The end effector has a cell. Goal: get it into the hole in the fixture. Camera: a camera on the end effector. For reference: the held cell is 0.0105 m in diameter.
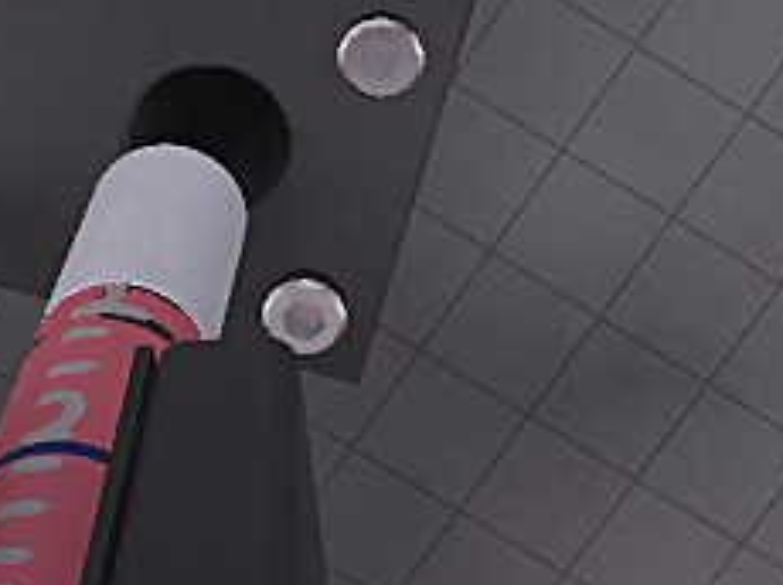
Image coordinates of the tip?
[170, 212]
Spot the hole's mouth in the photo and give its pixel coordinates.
[208, 145]
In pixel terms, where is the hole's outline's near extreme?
[233, 73]
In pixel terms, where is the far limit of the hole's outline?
[184, 216]
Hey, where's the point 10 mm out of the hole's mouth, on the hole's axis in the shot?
[185, 213]
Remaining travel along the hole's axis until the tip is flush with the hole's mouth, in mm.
9.5 mm
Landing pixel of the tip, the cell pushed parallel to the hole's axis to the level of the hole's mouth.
[193, 147]
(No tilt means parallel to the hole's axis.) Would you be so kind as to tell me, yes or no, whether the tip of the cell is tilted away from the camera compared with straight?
No
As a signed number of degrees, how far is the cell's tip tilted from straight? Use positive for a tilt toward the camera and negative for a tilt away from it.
+2°
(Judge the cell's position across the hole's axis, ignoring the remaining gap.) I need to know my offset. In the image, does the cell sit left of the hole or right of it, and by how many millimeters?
Left of it, 1.0 mm
